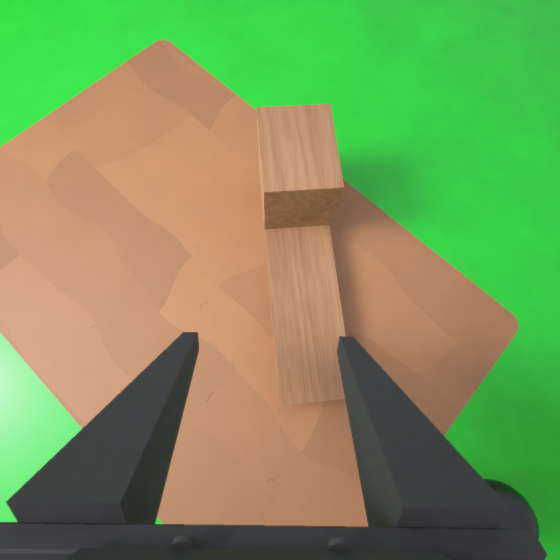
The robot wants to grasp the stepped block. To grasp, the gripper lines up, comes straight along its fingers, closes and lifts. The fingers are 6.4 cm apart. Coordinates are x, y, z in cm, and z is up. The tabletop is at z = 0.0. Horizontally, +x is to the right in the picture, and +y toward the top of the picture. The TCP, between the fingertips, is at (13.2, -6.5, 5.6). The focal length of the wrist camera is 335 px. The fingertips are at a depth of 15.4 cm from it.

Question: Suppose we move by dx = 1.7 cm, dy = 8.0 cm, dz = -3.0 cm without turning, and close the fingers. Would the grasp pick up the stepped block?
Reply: Yes.
